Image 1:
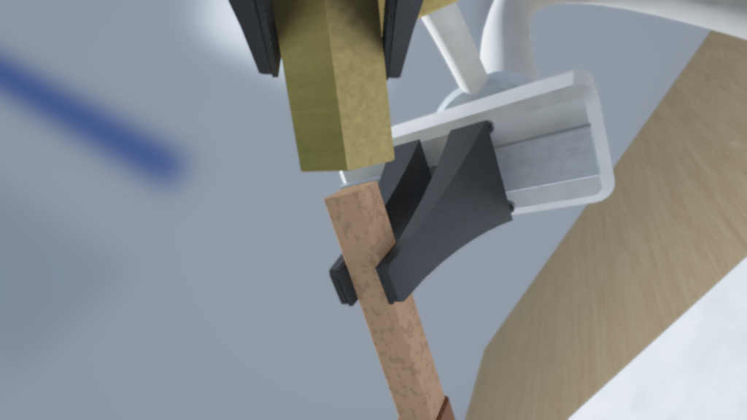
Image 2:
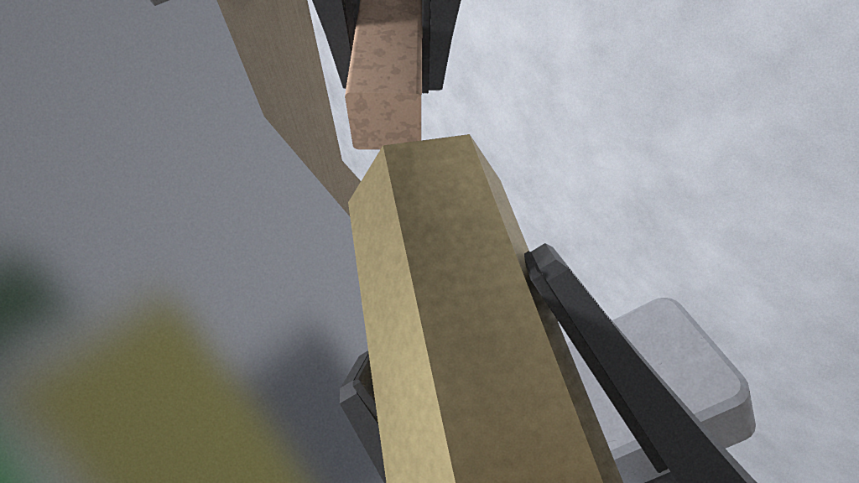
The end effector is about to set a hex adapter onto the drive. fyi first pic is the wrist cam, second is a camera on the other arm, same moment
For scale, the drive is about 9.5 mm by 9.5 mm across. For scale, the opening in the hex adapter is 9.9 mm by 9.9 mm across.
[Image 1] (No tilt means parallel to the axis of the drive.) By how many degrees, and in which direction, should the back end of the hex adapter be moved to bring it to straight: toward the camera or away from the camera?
6°, away from the camera
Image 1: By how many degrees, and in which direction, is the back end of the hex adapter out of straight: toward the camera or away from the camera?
6°, toward the camera
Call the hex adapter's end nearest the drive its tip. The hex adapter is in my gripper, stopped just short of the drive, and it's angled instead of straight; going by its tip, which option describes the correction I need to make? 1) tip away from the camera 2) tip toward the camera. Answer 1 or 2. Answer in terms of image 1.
2
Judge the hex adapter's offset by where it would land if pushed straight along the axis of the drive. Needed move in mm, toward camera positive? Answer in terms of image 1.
-8 mm
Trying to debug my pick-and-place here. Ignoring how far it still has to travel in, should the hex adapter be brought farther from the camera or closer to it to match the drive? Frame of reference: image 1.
Farther
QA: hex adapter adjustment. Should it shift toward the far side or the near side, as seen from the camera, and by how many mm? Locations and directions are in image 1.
Far side, 8 mm
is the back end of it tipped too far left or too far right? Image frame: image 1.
right
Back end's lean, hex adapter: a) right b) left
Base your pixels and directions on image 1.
a
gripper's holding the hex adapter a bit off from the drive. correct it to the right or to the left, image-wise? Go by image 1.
to the left
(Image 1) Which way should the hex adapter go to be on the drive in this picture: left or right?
left
